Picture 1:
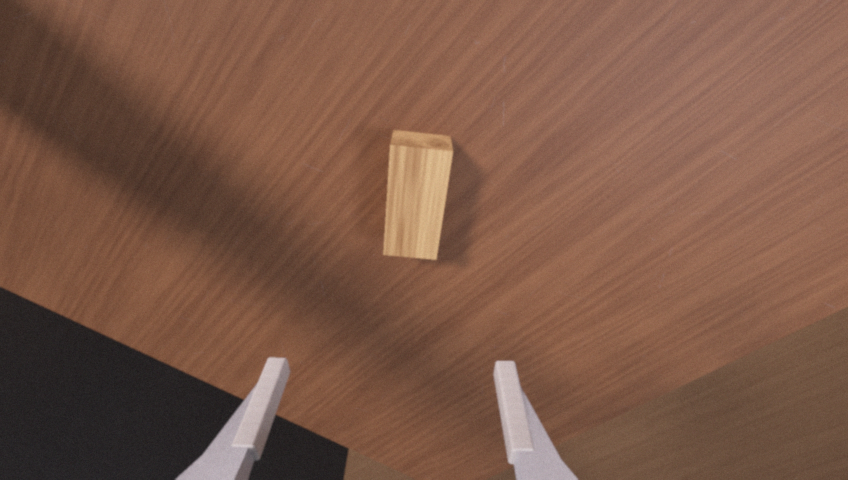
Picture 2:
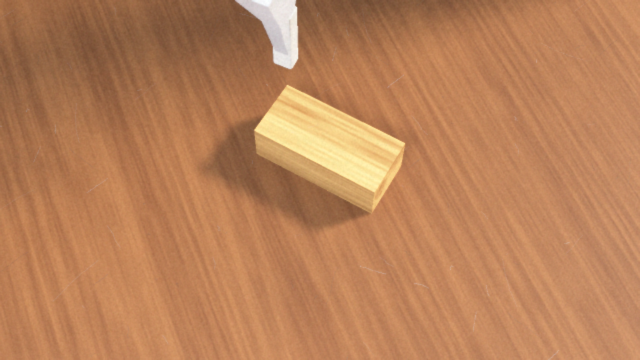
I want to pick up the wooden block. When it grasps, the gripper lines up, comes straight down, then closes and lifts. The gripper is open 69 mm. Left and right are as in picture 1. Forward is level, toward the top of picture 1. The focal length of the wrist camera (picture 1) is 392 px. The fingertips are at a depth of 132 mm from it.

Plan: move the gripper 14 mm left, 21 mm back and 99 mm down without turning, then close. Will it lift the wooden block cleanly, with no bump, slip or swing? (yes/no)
no

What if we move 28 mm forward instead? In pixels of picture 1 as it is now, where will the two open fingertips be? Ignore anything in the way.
(271, 302) and (503, 305)

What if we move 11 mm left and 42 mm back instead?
(281, 434) and (456, 436)

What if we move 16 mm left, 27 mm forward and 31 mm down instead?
(254, 246) and (444, 248)

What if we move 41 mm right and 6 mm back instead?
(411, 376) and (611, 379)

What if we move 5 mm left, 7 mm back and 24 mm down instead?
(296, 326) and (470, 329)

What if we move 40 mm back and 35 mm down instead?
(327, 360) and (475, 362)

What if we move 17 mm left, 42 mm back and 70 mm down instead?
(309, 310) and (436, 312)

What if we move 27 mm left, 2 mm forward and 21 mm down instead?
(231, 314) and (414, 317)
